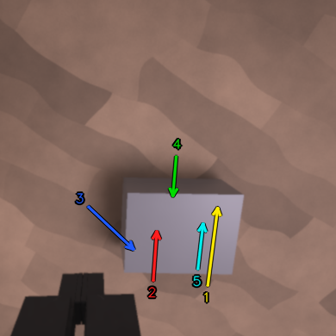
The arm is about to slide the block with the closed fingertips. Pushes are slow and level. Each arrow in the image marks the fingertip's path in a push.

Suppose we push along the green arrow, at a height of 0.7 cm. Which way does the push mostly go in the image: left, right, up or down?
down

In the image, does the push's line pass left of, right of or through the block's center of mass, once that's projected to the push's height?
Through it

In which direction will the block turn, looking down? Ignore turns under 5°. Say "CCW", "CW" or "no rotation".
no rotation
